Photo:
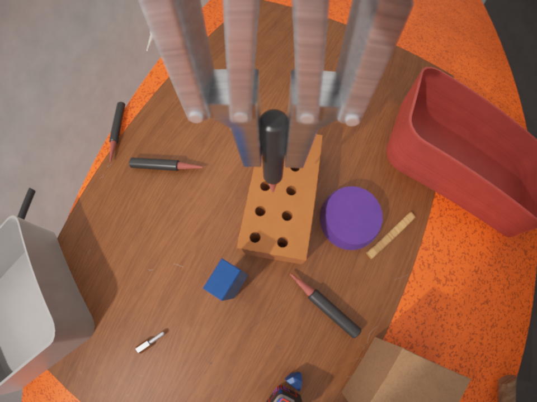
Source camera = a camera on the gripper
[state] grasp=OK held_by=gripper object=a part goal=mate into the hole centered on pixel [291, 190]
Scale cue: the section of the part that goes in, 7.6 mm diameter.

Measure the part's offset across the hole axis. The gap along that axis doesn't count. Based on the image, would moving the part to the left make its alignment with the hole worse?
Yes
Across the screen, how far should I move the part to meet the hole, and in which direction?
13 mm to the right
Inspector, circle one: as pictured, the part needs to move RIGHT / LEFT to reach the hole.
Right
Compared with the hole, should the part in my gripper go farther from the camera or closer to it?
It should go farther from the camera.
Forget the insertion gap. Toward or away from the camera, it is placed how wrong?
Too much toward the camera
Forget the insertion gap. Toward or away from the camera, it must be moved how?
Away from the camera
